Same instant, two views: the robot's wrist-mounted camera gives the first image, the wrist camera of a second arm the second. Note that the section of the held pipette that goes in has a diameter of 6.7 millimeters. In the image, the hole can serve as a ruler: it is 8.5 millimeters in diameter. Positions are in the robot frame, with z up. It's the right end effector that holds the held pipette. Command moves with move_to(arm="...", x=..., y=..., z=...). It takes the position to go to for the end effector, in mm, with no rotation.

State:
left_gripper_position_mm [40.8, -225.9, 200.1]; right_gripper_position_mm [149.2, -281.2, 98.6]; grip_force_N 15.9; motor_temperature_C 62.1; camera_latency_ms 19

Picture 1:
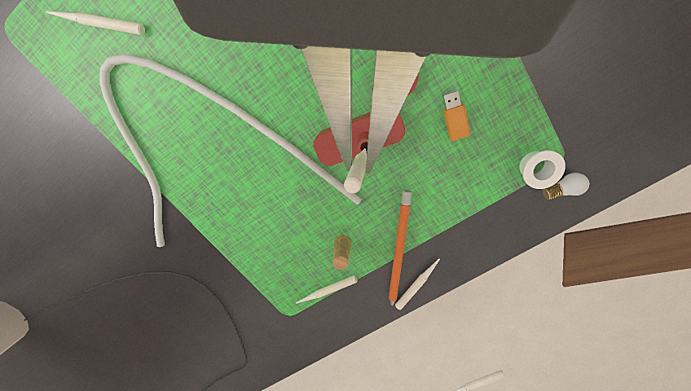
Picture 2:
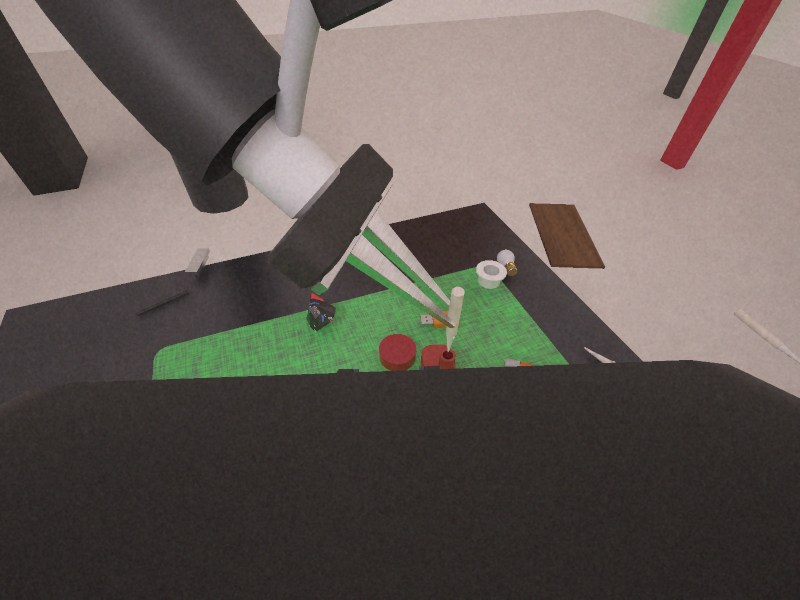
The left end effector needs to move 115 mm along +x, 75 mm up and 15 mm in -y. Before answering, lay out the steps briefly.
Now at [40.8, -225.9, 200.1]
Move by [115.0, -15.0, 75.0]
x: 40.8 + 115.0 = 155.8
y: -225.9 - 15.0 = -240.9
z: 200.1 + 75.0 = 275.1
Answer: move_to(arm="left", x=155.8, y=-240.9, z=275.1)
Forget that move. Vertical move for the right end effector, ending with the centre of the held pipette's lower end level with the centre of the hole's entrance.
move_to(arm="right", x=149.2, y=-281.2, z=91.8)
